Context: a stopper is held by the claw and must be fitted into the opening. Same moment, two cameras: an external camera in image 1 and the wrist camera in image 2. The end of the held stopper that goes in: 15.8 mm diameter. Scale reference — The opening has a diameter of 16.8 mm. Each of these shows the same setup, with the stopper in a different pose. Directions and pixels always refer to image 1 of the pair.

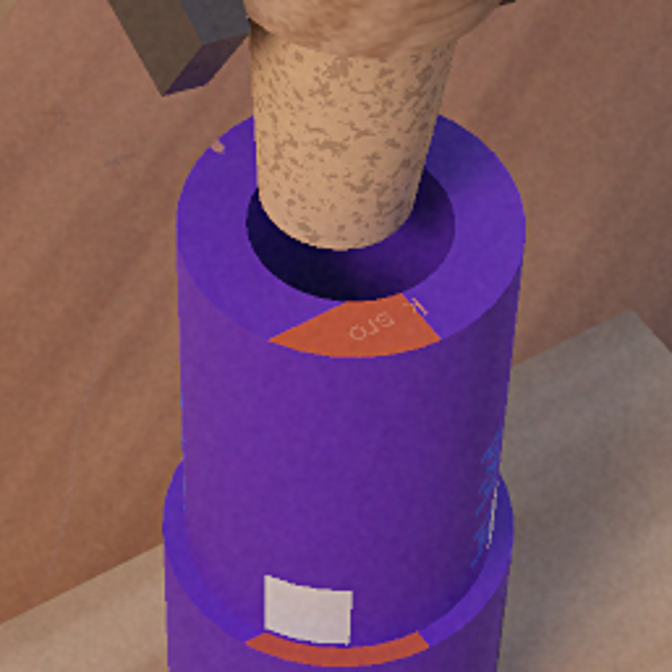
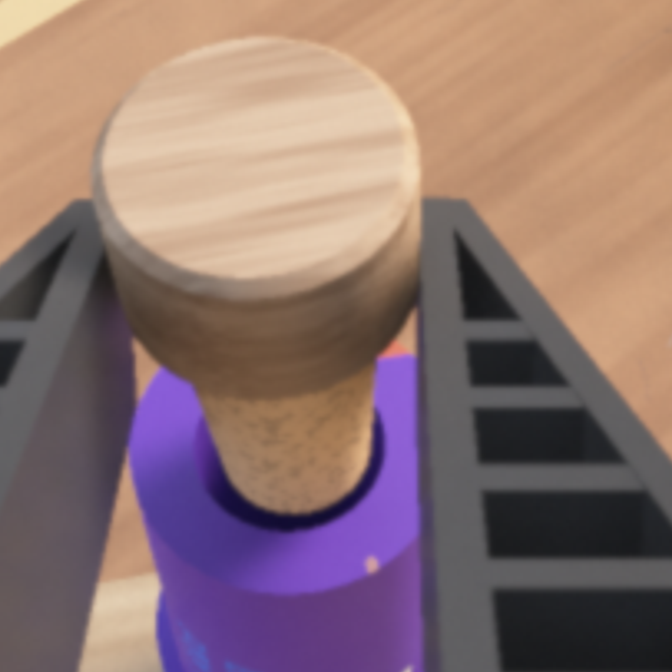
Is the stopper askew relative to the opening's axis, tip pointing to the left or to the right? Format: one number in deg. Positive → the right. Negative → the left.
-3

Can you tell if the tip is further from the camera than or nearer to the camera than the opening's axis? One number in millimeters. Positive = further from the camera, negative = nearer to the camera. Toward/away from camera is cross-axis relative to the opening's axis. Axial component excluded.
1

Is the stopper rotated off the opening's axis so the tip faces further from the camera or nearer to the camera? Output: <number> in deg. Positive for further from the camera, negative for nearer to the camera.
1
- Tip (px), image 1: (336, 188)
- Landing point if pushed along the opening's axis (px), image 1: (335, 210)
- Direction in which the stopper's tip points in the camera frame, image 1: [-0.06, 0.54, 0.84]

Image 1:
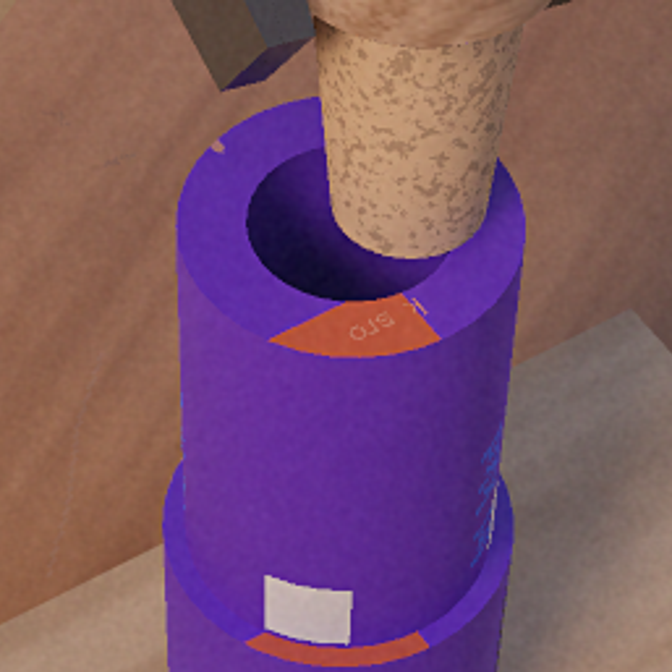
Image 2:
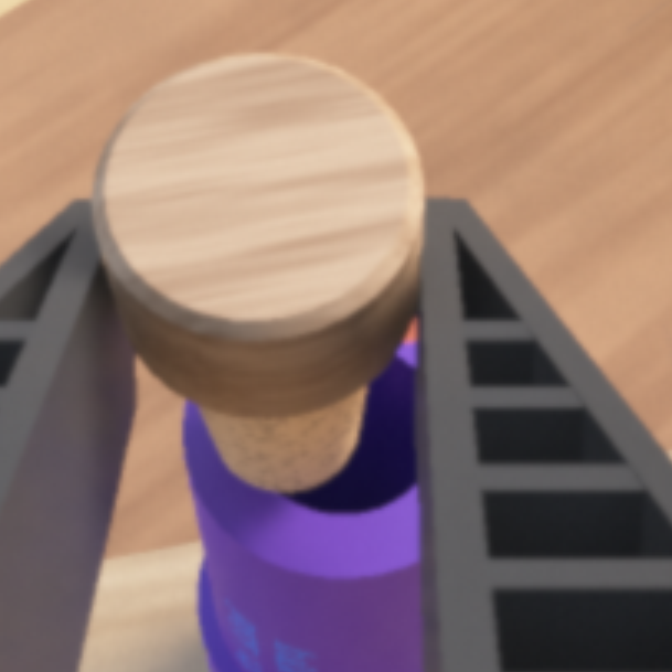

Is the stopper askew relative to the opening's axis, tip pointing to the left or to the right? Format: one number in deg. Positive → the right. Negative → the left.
1

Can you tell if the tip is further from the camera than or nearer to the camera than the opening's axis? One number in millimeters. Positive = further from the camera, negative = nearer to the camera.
2

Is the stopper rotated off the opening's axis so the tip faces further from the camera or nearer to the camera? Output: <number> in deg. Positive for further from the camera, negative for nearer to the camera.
-2
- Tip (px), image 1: (409, 201)
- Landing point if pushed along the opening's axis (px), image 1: (408, 205)
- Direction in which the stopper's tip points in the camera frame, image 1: [0.00, 0.60, 0.80]

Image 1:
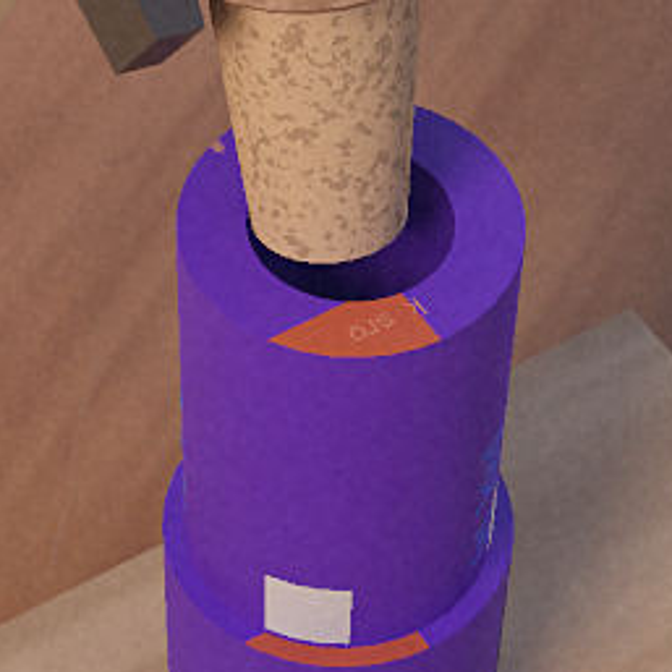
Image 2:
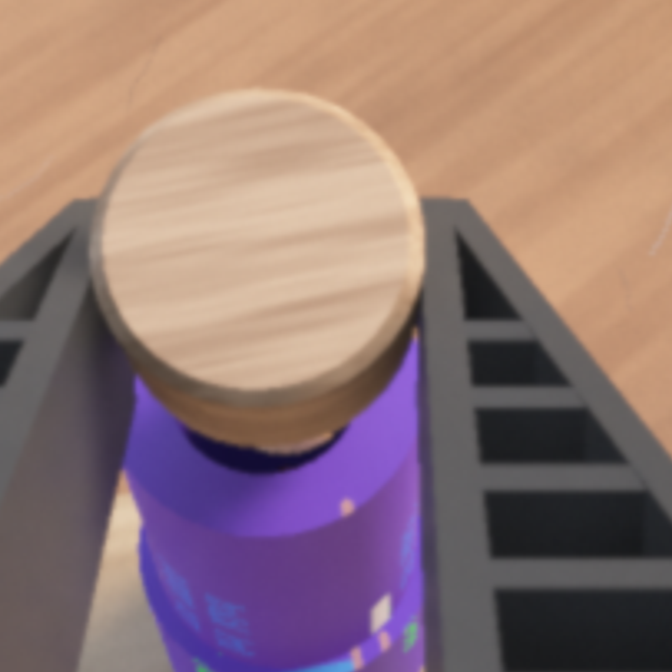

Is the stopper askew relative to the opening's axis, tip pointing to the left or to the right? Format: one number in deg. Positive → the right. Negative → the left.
4

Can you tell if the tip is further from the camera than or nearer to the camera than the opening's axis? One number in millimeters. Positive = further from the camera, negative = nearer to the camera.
0

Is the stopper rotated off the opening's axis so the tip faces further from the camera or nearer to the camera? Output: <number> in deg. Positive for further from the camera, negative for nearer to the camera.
-10
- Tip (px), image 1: (329, 213)
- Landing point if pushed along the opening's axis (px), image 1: (328, 225)
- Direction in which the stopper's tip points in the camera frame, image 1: [0.06, 0.70, 0.71]

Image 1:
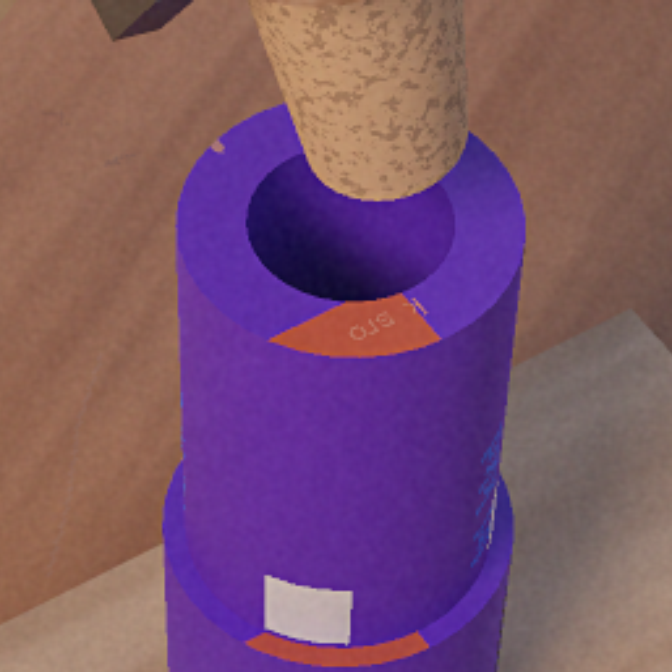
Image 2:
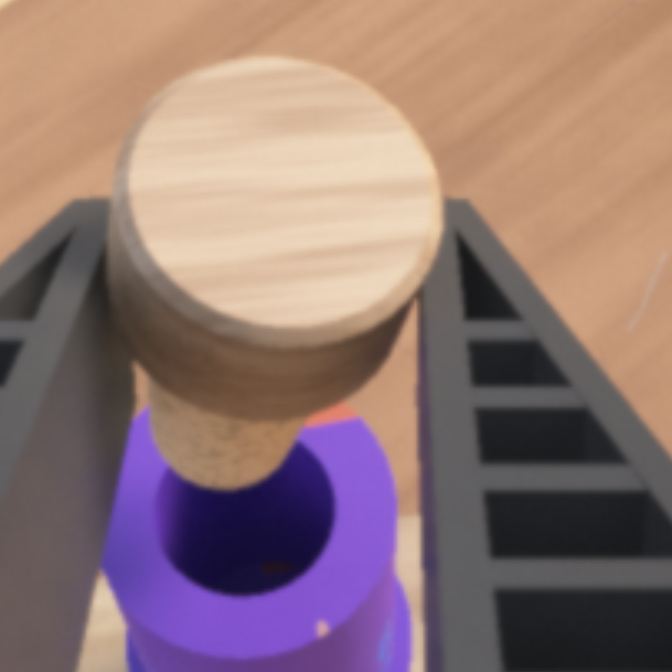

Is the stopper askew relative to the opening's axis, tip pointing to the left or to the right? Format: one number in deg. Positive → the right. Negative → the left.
9

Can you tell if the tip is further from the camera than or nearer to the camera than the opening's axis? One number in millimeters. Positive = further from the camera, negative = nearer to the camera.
-3

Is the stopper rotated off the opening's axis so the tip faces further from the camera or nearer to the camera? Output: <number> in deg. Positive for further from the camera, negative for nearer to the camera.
4
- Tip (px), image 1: (386, 135)
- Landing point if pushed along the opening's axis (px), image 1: (380, 248)
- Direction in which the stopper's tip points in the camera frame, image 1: [0.16, 0.51, 0.85]

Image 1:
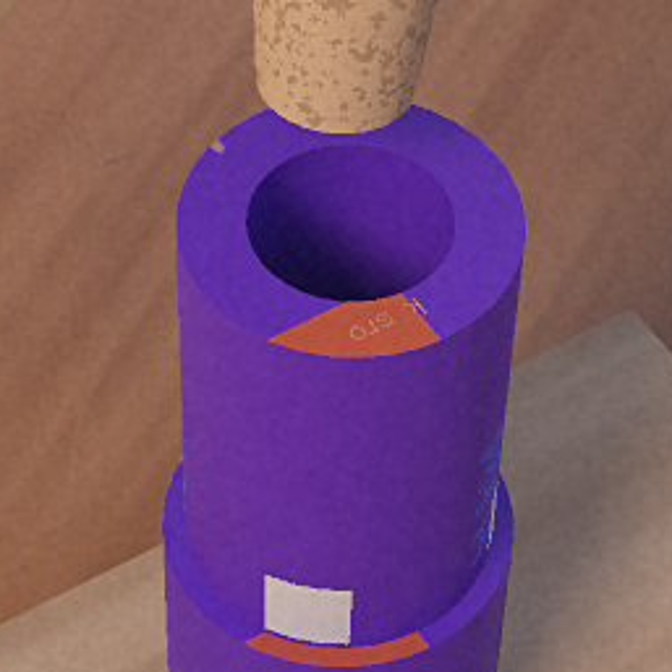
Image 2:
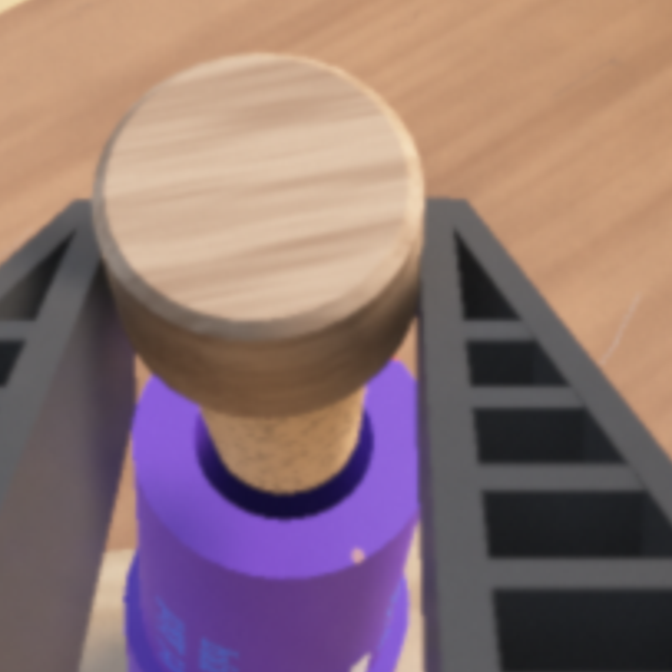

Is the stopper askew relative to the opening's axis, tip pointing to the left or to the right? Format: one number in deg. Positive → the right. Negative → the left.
-3

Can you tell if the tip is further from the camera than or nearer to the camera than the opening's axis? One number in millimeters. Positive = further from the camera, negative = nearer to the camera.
4

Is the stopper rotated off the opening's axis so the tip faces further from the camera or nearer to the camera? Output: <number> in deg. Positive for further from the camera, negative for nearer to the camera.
-6
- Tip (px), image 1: (336, 80)
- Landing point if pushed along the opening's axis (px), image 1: (332, 182)
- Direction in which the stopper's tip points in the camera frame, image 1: [-0.07, 0.64, 0.76]
